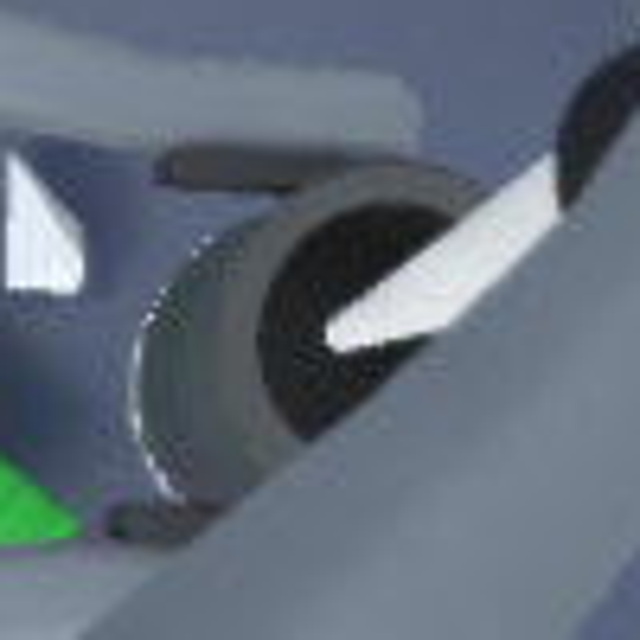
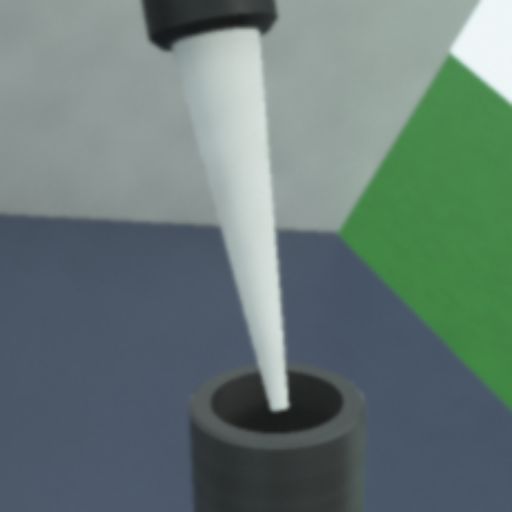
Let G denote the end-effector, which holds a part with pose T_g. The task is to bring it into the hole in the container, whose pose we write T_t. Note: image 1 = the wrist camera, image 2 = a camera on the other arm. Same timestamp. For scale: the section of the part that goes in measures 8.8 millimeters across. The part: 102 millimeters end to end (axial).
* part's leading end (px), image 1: [340, 334]
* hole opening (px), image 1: [385, 331]
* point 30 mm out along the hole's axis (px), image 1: [444, 304]
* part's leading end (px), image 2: [279, 408]
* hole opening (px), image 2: [276, 400]
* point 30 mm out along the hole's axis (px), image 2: [273, 116]
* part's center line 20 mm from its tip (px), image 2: [245, 214]
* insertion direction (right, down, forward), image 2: [0.01, 0.89, 0.45]
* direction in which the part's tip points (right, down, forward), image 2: [0.17, 0.98, 0.14]
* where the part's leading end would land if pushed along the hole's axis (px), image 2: [279, 412]
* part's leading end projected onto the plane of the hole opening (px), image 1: [339, 334]
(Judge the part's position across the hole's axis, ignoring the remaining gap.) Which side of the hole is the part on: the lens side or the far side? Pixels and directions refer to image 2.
the lens side
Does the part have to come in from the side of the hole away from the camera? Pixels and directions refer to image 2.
No
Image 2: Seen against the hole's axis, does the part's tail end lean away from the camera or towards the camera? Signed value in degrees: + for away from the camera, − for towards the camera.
19
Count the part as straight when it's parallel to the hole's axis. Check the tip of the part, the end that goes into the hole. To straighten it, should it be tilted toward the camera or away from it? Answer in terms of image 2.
Away from it
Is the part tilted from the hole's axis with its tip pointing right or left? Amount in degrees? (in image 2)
9° right
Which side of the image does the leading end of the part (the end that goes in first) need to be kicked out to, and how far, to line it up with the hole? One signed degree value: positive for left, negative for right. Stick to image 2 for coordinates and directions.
9°
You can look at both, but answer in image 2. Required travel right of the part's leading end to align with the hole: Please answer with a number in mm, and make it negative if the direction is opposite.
-0.3
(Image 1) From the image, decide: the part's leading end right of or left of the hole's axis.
left
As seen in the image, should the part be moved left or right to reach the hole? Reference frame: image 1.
Right
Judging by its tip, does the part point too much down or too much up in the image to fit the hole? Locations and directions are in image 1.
down
